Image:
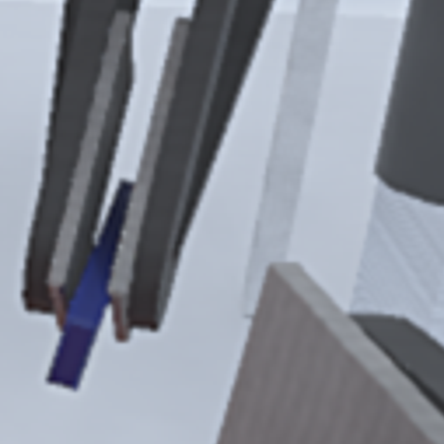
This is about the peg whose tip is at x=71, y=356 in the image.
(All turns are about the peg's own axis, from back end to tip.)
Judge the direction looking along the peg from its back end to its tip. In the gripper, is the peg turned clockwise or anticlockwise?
anticlockwise
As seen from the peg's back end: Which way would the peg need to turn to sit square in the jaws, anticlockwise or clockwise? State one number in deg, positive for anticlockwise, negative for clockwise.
-9
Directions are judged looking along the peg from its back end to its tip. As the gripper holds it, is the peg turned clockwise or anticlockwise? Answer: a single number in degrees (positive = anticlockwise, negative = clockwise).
+9
